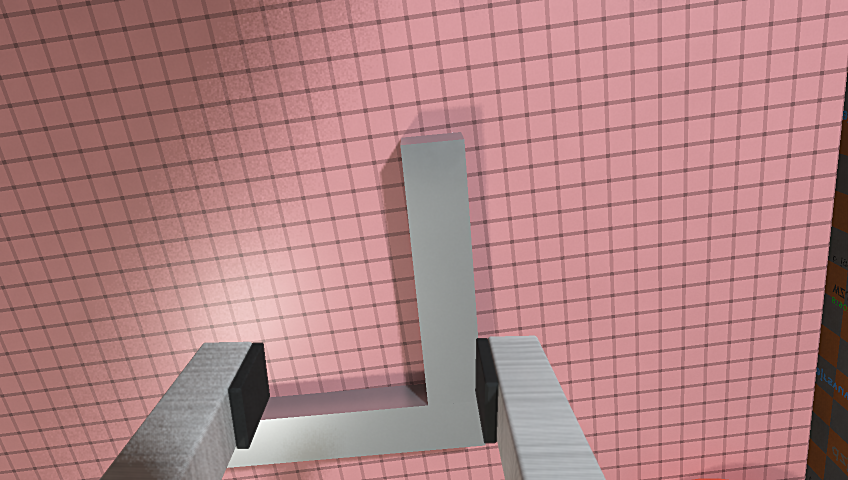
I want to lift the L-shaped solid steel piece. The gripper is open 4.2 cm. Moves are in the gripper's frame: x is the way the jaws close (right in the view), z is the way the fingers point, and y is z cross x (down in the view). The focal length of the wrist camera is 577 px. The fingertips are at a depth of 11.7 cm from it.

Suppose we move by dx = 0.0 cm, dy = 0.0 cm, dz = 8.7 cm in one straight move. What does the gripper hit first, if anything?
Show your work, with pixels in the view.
Path of the gripper's tip: (371, 366) to (389, 230)
Height above the table: 12.3 cm to 3.6 cm
Nothing is in the way.
Answer: Nothing

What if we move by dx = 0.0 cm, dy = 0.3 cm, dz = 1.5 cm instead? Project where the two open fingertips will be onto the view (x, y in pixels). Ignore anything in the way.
(284, 345) and (468, 341)

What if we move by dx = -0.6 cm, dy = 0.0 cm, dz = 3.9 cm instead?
(281, 290) and (439, 287)

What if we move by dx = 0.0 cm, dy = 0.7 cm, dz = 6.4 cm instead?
(319, 275) and (454, 272)

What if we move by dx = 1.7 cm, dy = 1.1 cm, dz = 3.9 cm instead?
(367, 324) and (521, 321)

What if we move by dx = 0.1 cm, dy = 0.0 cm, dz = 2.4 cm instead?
(296, 315) and (471, 311)

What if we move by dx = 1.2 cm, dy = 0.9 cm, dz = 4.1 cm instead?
(348, 314) and (502, 311)

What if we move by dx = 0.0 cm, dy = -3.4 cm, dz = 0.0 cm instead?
(247, 208) and (478, 203)

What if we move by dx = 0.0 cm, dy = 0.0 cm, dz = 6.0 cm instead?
(315, 260) and (455, 257)
